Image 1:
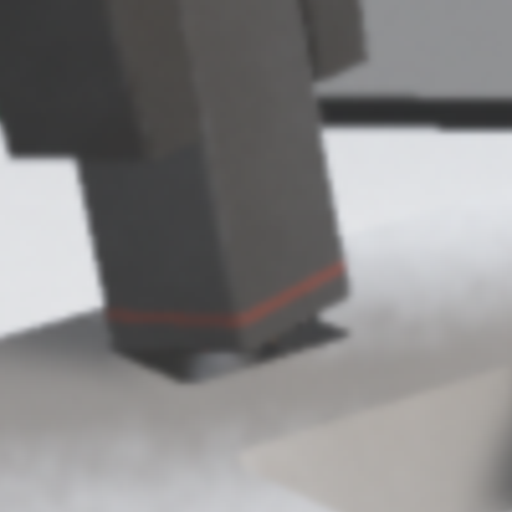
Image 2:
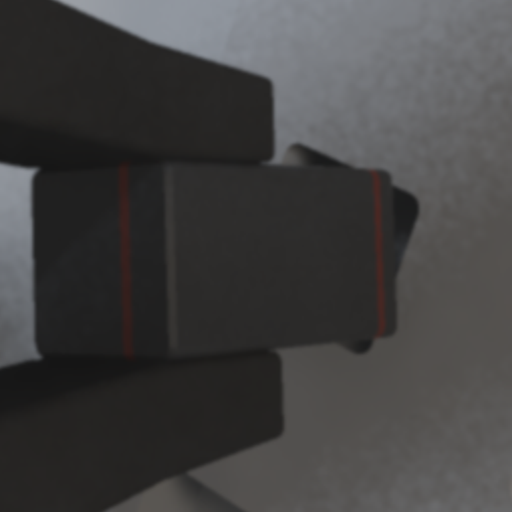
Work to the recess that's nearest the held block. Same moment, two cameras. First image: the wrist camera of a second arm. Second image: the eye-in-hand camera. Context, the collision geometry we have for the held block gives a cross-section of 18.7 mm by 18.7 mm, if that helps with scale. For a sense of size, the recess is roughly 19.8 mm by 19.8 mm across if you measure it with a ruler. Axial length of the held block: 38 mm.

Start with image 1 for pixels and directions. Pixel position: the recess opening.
[228, 340]
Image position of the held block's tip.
[232, 322]
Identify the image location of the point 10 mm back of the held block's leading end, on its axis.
[214, 228]
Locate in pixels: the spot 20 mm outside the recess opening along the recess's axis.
[199, 153]
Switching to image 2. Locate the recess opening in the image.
[327, 246]
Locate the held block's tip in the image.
[328, 254]
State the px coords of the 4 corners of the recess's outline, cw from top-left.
[289, 138], [424, 198], [366, 360], [238, 290]
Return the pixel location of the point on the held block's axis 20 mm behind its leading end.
[218, 258]
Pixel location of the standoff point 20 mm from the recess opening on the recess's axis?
[224, 246]
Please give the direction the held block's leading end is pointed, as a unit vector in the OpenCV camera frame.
[0.63, 0.02, 0.77]
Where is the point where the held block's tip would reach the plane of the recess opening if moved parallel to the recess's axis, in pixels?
[340, 254]
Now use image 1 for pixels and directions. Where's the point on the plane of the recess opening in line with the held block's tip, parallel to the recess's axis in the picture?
[235, 345]
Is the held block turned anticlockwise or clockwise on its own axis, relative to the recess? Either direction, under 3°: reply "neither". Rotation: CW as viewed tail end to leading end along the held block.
anticlockwise
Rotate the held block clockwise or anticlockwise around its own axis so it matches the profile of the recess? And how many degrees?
24° clockwise
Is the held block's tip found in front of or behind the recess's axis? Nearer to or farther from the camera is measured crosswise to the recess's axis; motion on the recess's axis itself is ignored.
in front
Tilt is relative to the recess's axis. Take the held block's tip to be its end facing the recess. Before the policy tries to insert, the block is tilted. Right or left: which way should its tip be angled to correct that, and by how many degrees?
Left, 2 degrees
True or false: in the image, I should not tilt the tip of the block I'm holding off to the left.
False
